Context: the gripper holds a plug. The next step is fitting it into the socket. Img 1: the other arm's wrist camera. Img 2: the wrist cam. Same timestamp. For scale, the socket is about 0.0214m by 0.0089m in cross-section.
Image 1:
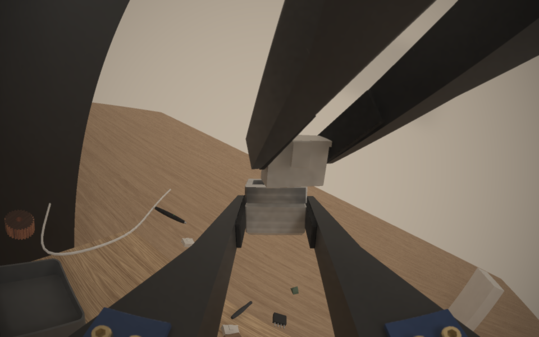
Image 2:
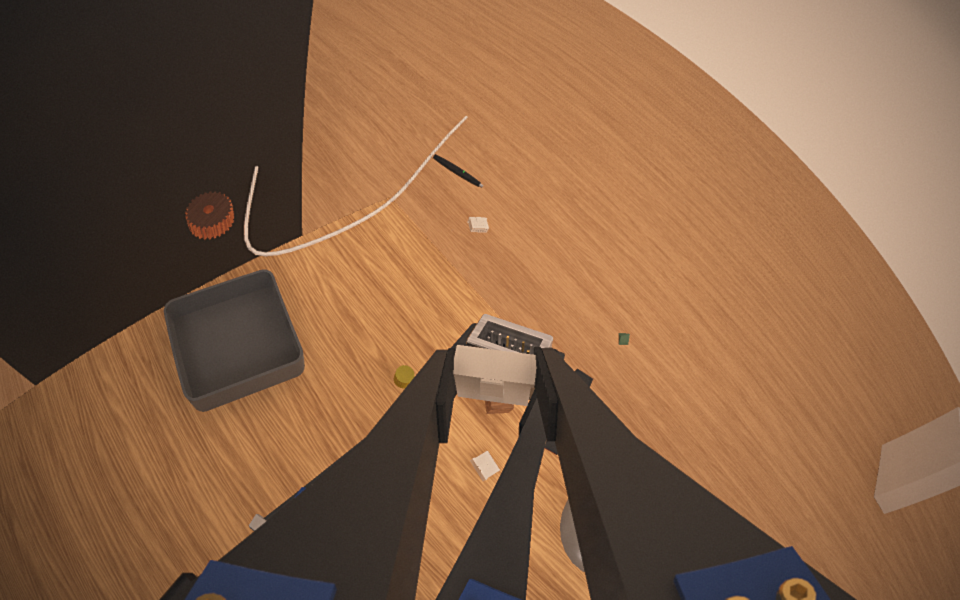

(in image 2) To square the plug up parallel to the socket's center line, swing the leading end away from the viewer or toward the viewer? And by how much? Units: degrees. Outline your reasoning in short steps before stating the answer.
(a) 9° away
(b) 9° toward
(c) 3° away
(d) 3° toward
If it were straight, the plug would be seen about 33° from end-on
It's seen about 24° from end-on
Its back end leans 33 - 24 = 9° toward the viewer, so its leading end points away from the viewer
Final answer: b
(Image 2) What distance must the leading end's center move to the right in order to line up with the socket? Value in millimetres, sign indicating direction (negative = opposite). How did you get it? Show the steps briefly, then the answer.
Leading end at (494, 389), socket at (510, 338)
Gap along the axis ≈ 6.0 mm
Pushed straight in, it lands at (494, 399)
Its miss has a component of 13.9 px to the left
Scale that way ≈ 3.03 px/mm
Offset = 13.9 / 3.03 = 4.6 mm
Final answer: 4.6
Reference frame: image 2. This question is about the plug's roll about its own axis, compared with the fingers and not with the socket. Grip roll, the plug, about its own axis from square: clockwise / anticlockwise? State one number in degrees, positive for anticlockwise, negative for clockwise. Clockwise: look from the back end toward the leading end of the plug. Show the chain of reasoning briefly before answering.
Across its leading end, its midline runs from (460, 384) to (528, 393)
Square in the fingers, that would run from (459, 389) to (529, 388)
So it's rolled about 10° clockwise
Final answer: -10
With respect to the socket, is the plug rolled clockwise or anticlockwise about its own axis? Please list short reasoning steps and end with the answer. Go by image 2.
Across its leading end, its midline runs from (460, 384) to (528, 393)
Matched to the socket, that would run from (463, 376) to (526, 402)
So it's rolled about 16° anticlockwise
Final answer: Anticlockwise
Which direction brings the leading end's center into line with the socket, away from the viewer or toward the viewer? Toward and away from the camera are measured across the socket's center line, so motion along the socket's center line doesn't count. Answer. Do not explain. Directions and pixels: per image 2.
Away
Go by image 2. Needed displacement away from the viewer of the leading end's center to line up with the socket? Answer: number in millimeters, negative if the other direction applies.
25.0
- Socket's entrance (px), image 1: (276, 182)
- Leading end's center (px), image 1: (291, 182)
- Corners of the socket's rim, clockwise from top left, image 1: (253, 179), (298, 180), (300, 185), (252, 184)
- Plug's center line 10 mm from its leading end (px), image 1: (294, 155)
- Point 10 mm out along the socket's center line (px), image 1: (276, 160)
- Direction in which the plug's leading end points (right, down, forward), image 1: [-0.07, 0.94, 0.32]
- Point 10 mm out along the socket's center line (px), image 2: (510, 319)
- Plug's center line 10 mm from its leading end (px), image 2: (494, 374)
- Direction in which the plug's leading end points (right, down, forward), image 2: [0.03, 0.58, 0.81]
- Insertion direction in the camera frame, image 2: [0.02, 0.70, 0.71]
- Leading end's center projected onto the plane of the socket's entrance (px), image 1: (291, 198)
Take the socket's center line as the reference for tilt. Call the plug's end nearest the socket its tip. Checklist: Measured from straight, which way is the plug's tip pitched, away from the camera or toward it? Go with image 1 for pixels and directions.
The tip is pitched 8° away from the camera.
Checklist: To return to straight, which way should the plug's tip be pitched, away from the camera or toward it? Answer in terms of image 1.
The tip should be pitched 8° toward the camera.
